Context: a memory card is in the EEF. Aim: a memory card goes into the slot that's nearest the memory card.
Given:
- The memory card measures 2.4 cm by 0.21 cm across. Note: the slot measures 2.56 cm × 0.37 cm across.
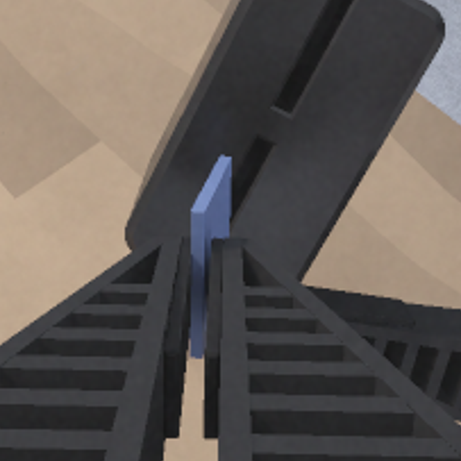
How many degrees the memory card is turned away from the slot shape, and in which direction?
26° counterclockwise

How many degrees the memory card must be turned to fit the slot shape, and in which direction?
26° clockwise

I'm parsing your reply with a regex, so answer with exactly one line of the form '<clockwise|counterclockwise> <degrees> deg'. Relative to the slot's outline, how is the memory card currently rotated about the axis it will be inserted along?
counterclockwise 26 deg

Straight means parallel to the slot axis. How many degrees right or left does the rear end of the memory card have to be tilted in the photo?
7° right.

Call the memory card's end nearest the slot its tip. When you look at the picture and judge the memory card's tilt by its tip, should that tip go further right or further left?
The tip should go further left.

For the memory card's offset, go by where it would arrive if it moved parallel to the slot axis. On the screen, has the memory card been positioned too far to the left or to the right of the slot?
It has been positioned too far to the left.

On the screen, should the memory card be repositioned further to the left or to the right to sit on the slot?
It should be repositioned further to the right.
